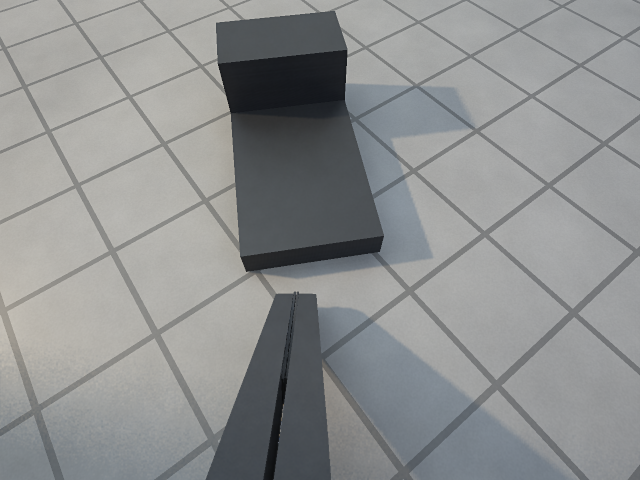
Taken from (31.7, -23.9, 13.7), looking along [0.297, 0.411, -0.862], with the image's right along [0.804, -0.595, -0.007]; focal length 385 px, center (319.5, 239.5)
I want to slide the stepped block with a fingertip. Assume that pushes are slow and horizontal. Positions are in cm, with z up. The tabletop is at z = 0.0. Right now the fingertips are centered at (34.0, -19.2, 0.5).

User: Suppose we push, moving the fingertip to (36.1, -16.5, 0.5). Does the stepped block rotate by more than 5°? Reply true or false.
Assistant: false
